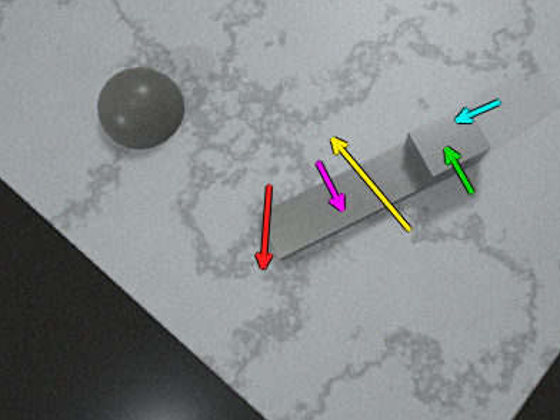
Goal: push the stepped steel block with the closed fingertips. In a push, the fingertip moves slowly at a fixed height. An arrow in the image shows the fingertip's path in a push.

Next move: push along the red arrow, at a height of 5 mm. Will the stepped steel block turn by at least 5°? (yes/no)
yes
